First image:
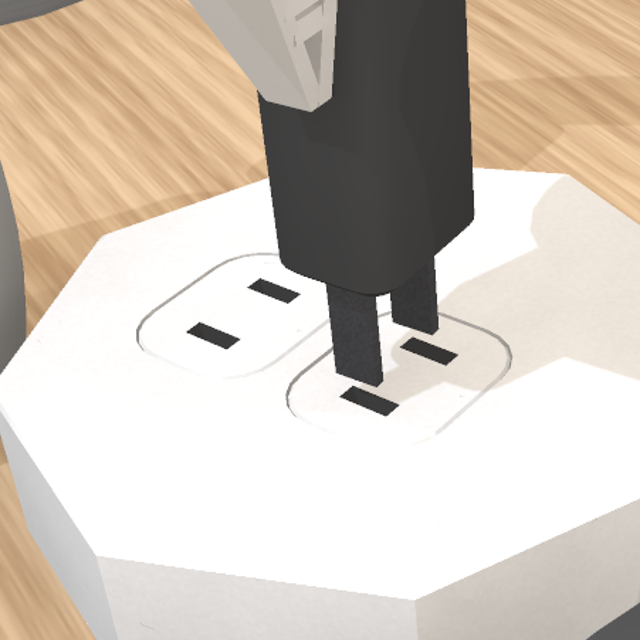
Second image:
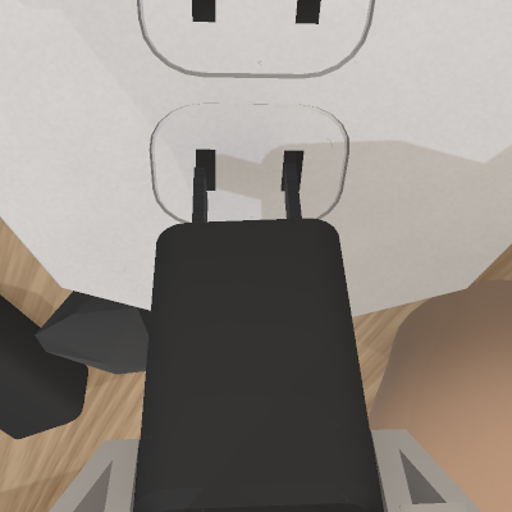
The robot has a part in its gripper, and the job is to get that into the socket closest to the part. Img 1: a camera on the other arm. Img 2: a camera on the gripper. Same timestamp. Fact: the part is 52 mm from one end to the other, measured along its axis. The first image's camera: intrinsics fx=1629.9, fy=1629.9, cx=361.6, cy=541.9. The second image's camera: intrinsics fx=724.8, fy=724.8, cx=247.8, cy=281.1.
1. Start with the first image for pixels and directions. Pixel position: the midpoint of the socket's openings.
(399, 375)
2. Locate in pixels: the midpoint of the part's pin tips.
(388, 353)
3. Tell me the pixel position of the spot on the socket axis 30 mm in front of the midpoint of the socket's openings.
(382, 168)
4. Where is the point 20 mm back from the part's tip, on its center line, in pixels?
(376, 217)
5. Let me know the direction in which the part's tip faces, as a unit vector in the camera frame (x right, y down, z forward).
[0.08, 0.74, 0.67]
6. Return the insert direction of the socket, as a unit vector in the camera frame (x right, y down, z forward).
[0.08, 0.74, 0.67]
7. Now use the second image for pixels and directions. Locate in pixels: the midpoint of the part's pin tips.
(245, 180)
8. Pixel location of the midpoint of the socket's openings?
(249, 170)
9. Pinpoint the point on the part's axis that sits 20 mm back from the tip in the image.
(249, 285)
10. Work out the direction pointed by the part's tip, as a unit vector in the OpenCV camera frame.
[-0.03, -0.74, 0.67]
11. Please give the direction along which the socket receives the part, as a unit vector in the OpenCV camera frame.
[-0.03, -0.74, 0.67]
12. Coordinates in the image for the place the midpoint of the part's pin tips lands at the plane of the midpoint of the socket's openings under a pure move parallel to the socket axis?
(244, 165)
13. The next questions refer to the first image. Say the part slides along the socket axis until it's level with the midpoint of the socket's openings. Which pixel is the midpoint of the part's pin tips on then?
(390, 375)
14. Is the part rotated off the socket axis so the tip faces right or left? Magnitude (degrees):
0°
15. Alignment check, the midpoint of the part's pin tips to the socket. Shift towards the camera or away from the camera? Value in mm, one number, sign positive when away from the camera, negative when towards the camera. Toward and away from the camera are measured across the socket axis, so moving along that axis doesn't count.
-0.2
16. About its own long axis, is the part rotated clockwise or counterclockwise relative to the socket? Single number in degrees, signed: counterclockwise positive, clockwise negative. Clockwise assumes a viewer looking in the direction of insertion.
3
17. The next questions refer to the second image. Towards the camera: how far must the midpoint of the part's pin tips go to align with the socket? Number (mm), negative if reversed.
-1.1
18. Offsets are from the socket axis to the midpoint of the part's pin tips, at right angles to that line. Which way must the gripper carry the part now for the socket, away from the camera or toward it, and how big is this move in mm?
Away from the camera, 1.1 mm.
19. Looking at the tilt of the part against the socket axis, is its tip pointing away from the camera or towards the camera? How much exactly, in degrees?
0°
